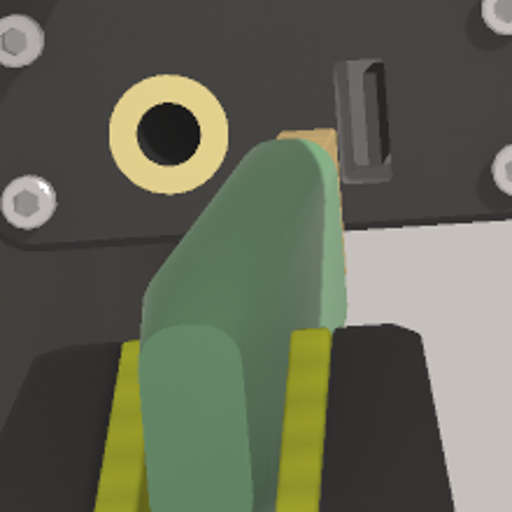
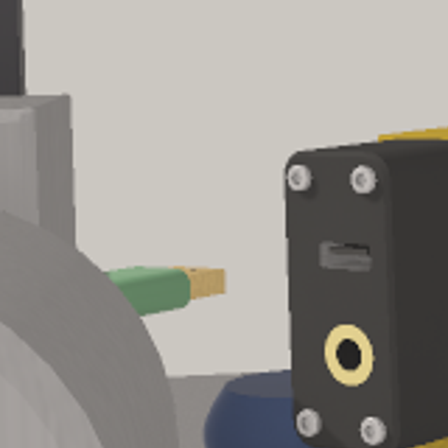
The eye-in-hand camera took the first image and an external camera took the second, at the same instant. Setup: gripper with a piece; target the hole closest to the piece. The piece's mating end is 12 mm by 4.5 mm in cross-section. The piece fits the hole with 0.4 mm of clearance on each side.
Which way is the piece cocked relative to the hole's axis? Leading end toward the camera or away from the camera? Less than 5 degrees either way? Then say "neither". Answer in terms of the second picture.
neither
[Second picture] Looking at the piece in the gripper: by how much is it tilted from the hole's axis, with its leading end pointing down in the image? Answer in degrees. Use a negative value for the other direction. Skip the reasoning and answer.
0
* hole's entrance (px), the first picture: (362,121)
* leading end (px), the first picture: (313,204)
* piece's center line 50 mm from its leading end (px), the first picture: (200,424)
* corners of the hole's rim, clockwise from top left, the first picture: (332,61), (383,58), (392,181), (341,184)
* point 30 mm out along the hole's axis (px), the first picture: (325,169)
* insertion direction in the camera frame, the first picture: [-0.01, -0.03, 1.00]
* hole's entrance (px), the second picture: (345,256)
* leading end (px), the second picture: (201,279)
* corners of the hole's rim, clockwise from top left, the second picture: (320,242), (369,244), (370,271), (321,267)
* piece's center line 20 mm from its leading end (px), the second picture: (131,292)
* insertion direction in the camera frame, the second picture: [0.65, -0.01, 0.76]
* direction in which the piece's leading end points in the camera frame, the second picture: [0.61, 0.00, 0.79]
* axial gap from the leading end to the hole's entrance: 0.0444 m
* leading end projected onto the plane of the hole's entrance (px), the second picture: (346,252)
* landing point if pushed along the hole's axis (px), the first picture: (370,125)
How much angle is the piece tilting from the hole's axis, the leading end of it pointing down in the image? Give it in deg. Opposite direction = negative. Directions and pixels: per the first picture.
-3
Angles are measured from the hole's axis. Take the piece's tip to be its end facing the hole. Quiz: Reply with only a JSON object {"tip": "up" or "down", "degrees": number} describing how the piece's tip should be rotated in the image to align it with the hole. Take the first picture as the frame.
{"tip": "down", "degrees": 3}
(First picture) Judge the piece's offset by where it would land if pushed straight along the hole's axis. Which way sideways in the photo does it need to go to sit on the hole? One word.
left
